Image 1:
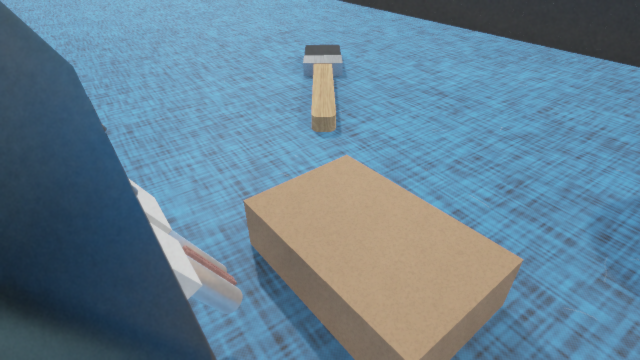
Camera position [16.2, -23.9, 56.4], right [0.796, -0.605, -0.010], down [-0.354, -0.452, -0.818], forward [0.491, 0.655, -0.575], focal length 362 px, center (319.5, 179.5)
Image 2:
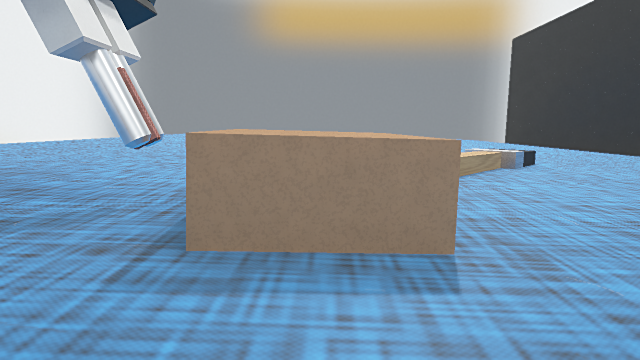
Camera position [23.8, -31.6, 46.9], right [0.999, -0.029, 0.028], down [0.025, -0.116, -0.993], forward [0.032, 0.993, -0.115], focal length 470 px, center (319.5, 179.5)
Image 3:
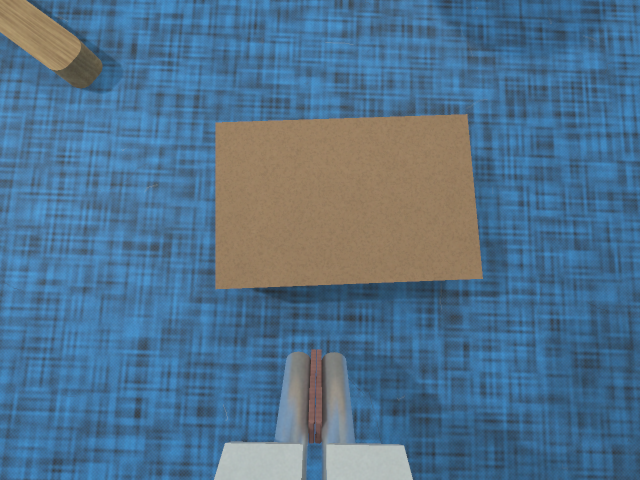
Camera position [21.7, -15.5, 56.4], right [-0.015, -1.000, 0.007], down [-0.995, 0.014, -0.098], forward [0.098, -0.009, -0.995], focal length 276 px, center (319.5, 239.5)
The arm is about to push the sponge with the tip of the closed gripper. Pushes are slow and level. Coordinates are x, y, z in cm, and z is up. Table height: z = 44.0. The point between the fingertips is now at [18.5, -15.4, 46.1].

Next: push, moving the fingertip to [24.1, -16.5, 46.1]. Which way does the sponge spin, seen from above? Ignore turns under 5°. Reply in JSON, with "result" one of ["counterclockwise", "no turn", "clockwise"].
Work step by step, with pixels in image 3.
The push goes from [316, 358] to [344, 203].
In image 3, it goes mostly up.
The center of mass is at [342, 206]. Projected to the push's height, it's at [344, 202].
The push's line passes through the center of mass.
Pushing up, through the center of mass, slides it with almost no turn.
Answer: {"result": "no turn"}
